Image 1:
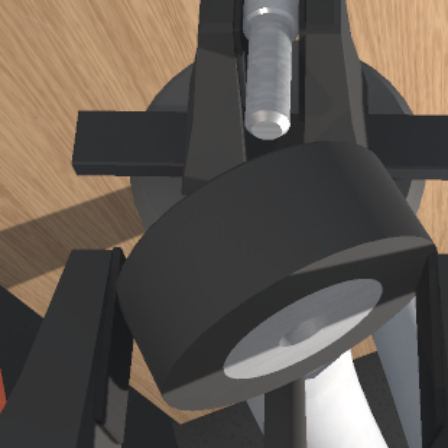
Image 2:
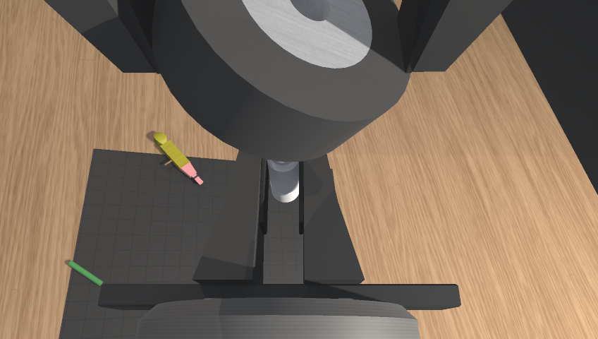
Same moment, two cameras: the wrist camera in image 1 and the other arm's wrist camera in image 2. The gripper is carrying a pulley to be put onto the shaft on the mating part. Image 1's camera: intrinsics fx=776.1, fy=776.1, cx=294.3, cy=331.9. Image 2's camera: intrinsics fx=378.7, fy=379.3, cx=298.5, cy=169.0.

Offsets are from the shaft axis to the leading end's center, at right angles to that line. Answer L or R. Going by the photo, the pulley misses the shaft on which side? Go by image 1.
L
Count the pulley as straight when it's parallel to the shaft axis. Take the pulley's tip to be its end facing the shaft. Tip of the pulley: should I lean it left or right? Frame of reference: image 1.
Right.
